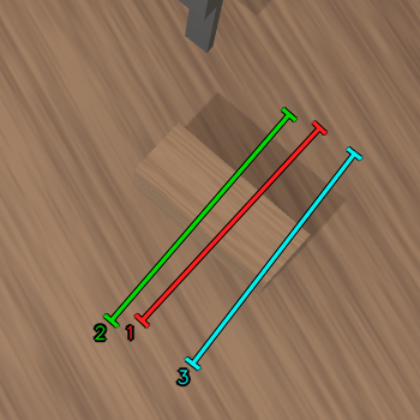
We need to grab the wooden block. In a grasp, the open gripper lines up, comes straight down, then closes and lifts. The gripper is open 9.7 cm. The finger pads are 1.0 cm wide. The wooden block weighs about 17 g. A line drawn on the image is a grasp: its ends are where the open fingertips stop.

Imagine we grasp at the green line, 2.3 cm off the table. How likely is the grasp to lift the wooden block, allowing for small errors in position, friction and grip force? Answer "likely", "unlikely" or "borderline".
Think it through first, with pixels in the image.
Open fingertips: [111, 320] and [289, 114]
Way in: clear.
Between the pads: nothing. They close 0.3 cm short of it.
Answer: unlikely
